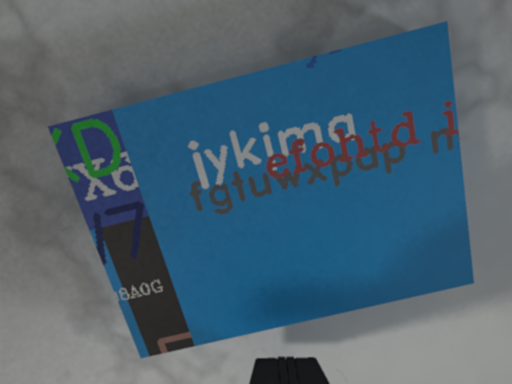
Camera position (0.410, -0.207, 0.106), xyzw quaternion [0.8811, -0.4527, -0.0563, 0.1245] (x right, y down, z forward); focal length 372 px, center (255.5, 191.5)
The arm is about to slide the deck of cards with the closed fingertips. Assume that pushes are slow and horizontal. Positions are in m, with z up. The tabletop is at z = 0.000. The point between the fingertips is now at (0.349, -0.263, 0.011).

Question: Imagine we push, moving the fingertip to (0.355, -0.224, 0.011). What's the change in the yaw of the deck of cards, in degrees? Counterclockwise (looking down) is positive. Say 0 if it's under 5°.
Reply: -21

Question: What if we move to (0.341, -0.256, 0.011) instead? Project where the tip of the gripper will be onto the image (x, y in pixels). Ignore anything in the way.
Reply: (250, 374)
